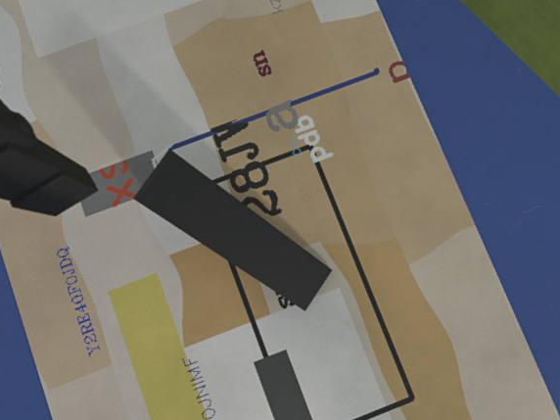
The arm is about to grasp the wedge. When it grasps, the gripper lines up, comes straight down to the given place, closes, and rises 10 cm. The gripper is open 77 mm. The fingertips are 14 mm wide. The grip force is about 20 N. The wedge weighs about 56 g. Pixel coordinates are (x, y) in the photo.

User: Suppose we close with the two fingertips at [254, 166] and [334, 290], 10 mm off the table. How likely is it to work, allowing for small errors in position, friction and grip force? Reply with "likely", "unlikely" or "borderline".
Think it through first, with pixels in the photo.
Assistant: Way in: clear.
The fingers overlap it by 8 mm from their tips.
They meet a corner or a slope.
That's too steep for friction to hold.
Answer: unlikely
